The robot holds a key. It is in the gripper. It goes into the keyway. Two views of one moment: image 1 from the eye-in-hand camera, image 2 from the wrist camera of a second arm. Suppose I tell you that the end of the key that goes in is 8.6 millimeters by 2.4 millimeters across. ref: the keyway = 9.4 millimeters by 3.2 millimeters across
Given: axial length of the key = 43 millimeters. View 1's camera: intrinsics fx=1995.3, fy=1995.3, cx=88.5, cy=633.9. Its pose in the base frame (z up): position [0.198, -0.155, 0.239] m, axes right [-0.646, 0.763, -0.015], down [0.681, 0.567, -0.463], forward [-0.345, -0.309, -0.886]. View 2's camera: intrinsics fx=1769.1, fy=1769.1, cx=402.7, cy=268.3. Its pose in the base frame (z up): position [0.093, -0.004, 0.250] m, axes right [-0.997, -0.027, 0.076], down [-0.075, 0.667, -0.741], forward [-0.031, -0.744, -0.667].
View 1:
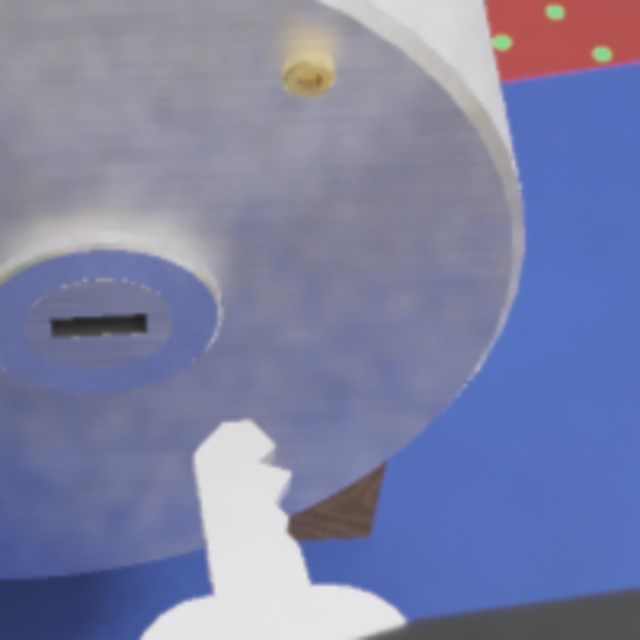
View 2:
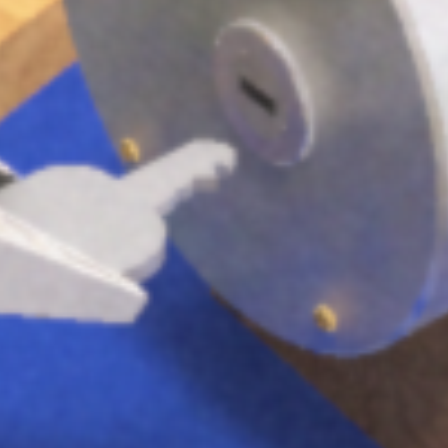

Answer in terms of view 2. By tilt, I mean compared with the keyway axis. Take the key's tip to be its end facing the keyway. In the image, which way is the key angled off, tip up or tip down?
Tip up

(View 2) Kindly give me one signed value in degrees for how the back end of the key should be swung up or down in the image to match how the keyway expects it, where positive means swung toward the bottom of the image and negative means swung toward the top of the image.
-1.7°

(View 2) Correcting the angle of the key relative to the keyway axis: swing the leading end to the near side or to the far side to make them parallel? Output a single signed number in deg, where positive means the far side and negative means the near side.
-2.0

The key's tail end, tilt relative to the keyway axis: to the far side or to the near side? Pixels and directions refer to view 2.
Near side

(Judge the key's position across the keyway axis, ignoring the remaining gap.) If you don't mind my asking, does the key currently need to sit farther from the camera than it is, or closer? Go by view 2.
farther

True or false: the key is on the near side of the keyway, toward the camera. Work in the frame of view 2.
True

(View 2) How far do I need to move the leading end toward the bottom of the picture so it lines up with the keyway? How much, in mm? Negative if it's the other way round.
-6.2

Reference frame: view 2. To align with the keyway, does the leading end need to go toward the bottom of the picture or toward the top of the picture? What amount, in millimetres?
Up, 6.2 mm
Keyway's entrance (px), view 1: (98, 325)
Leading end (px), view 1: (236, 429)
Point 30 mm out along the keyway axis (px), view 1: (117, 595)
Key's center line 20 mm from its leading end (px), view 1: (266, 618)
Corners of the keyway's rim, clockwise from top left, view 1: (50, 318), (147, 313), (146, 332), (51, 337)
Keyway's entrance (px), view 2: (257, 96)
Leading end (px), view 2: (229, 153)
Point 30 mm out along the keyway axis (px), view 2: (100, 166)
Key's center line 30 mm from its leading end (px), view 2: (66, 236)
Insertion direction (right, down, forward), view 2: [0.74, -0.40, 0.53]
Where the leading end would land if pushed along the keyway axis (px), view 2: (306, 117)
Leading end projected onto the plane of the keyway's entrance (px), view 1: (222, 300)
